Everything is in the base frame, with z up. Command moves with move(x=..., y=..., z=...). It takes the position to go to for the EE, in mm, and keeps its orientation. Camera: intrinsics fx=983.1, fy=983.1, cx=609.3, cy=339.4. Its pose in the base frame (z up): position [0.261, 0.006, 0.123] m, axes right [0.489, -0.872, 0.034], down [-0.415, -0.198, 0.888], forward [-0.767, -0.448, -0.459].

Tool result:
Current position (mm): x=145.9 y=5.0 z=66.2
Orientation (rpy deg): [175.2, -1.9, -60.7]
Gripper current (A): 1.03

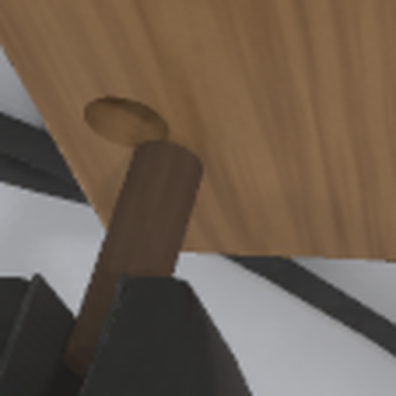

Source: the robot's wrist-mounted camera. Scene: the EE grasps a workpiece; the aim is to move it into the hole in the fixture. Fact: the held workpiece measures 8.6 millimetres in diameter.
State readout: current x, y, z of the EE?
x=145.9 y=5.0 z=66.2

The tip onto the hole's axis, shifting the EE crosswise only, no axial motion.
move(x=149.4, y=10.7, z=66.2)

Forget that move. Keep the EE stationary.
move(x=145.9, y=5.0, z=66.2)
